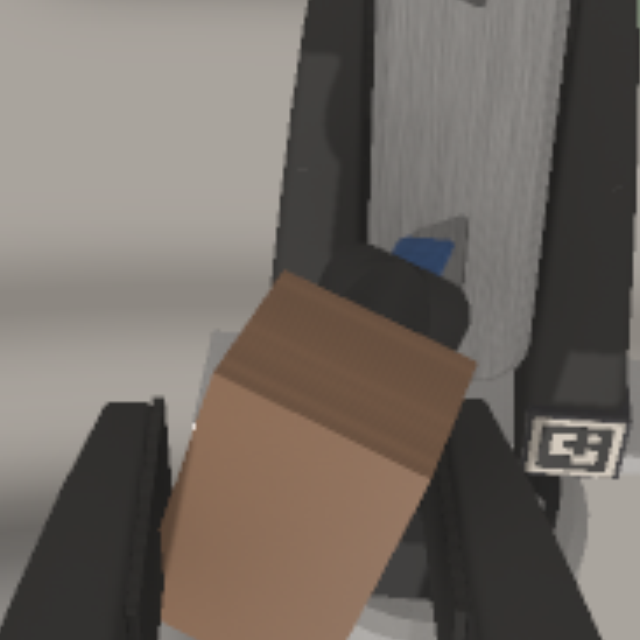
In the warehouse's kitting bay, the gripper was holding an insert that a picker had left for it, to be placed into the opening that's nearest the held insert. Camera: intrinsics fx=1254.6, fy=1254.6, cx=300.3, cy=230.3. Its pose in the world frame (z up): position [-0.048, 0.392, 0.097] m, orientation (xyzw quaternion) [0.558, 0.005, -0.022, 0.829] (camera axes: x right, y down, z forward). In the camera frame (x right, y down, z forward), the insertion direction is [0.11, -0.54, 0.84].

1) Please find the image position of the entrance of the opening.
x=436, y=270
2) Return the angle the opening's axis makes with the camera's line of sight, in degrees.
34.3
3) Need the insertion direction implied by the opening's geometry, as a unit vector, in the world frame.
[0.08, -0.98, -0.19]
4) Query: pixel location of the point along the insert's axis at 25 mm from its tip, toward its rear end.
x=358, y=377
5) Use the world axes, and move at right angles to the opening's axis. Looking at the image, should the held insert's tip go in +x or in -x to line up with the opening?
+x
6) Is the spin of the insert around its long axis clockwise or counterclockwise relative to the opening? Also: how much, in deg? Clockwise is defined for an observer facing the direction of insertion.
17.1° clockwise
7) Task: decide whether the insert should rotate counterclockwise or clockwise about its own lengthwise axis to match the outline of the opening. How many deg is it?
17.1° counterclockwise
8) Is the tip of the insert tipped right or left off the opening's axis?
Right
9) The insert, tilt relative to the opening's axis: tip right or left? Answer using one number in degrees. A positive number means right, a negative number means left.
13.5
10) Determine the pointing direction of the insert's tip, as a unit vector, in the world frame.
[0.31, -0.94, -0.16]
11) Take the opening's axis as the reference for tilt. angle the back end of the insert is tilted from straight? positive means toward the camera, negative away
+1.5°
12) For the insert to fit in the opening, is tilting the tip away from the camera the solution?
No
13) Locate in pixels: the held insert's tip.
x=410, y=278
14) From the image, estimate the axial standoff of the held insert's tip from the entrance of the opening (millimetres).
1.2
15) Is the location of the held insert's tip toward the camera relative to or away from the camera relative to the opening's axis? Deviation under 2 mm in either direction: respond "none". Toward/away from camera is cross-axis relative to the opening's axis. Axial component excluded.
none
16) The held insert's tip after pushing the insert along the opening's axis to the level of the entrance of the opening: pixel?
x=411, y=273
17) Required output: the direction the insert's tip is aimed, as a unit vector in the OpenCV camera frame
[0.34, -0.49, 0.80]
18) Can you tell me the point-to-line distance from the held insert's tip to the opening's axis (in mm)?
3.8
